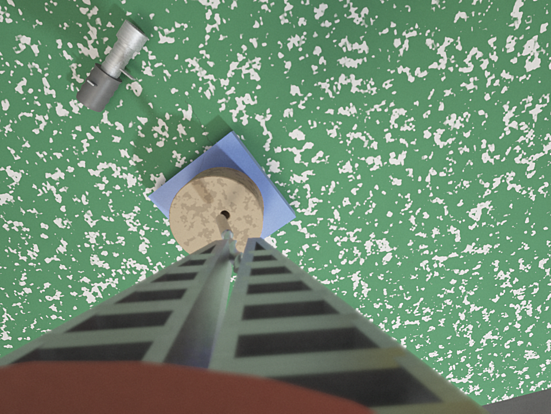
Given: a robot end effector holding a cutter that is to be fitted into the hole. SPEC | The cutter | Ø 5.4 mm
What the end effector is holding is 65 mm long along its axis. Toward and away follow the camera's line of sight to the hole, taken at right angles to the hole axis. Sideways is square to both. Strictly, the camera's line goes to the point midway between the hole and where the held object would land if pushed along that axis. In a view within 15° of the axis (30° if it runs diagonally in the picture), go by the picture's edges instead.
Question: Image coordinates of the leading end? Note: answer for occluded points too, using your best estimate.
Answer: [220, 218]
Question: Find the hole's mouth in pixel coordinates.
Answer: [224, 215]
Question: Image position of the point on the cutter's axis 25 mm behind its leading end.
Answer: [226, 232]
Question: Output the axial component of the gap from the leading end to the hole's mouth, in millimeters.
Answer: 9.3
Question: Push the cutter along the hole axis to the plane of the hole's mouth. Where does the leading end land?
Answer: [223, 213]
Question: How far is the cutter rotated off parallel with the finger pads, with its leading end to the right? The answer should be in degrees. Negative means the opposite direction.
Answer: -16
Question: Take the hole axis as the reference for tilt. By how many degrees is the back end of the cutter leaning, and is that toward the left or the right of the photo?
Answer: 11°, toward the right.
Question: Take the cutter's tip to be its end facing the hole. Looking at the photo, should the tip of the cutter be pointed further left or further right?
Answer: It should be pointed further right.
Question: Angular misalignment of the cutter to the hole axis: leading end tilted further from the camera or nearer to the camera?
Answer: Further
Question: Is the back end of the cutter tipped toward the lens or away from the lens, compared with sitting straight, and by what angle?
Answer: Toward the lens, 12°
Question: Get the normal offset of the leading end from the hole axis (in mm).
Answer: 1.5
